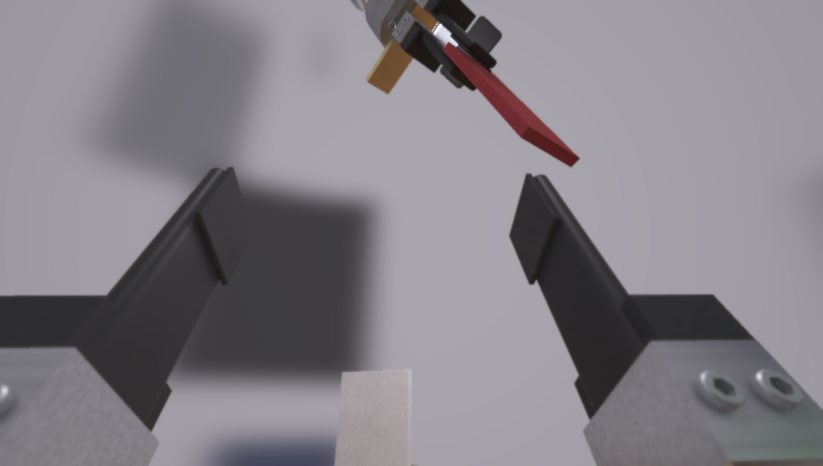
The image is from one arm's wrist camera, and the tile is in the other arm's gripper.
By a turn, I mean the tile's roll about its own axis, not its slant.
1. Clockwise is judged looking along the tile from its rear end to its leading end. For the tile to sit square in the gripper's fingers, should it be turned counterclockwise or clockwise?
Counterclockwise
